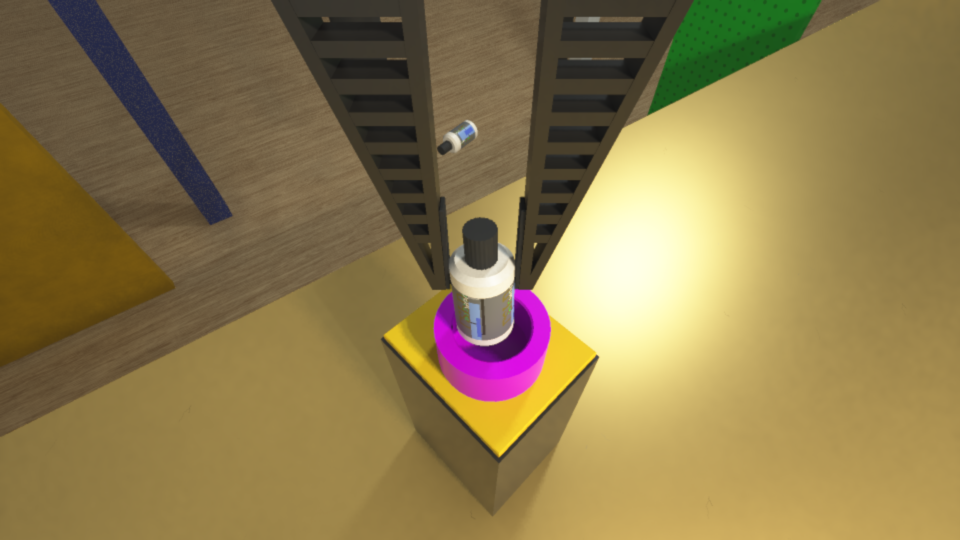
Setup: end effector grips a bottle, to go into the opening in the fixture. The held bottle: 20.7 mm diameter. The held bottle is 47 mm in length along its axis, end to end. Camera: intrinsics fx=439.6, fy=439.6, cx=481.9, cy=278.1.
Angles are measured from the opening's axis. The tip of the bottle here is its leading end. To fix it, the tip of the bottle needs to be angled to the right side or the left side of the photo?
It needs to be angled to the left side.

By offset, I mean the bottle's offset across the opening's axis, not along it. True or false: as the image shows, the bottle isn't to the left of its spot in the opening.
False

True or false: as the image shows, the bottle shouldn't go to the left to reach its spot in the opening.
True

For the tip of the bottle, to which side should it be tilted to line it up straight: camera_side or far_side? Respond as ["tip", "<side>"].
["tip", "far_side"]

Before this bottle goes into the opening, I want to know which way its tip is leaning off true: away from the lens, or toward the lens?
Toward the lens

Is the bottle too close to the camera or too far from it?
Too close

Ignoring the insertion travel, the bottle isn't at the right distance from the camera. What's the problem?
It's too close to the camera.

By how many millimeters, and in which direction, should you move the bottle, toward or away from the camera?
0.7 mm away from the camera
